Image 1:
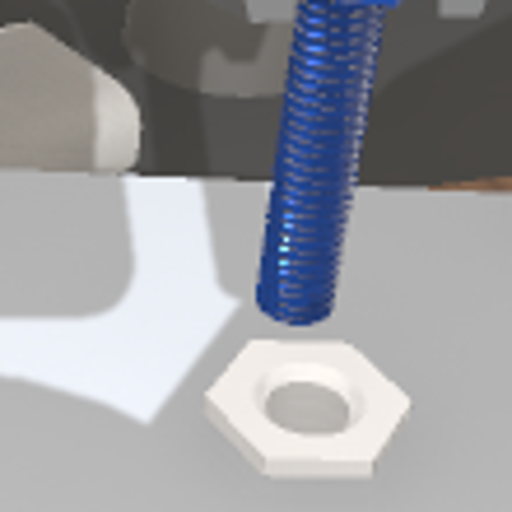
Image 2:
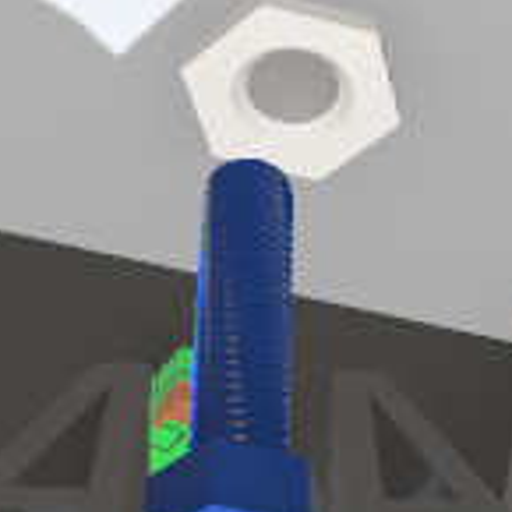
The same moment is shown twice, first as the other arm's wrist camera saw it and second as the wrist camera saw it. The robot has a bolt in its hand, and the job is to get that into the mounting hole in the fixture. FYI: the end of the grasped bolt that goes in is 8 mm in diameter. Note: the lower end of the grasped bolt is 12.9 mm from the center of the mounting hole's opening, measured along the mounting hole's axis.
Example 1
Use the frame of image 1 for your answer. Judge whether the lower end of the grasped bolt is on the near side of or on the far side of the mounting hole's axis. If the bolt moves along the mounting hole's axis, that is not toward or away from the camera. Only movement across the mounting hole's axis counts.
Near side
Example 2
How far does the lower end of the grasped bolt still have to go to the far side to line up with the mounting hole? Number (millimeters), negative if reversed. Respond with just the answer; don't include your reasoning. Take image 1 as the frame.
1.8
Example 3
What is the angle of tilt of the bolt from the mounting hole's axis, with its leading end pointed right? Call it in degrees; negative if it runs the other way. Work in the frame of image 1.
0
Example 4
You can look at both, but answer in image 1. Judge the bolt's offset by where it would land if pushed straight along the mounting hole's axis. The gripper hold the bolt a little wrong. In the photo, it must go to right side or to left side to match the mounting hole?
Right side
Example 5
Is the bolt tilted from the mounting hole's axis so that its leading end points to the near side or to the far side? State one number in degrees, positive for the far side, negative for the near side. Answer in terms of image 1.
-2
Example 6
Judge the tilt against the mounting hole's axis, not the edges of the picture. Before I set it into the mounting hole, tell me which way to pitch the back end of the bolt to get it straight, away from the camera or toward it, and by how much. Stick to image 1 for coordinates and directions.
Toward the camera by 2°
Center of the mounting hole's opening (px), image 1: [309, 398]
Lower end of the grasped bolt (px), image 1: [294, 304]
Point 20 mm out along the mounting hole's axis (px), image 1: [335, 239]
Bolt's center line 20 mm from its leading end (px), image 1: [322, 125]
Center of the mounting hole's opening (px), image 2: [292, 97]
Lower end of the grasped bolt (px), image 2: [248, 190]
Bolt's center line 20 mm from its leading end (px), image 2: [242, 351]
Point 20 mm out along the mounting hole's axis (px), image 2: [285, 244]
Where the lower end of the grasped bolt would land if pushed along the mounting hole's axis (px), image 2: [255, 98]
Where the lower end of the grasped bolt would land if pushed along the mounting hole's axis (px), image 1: [278, 404]
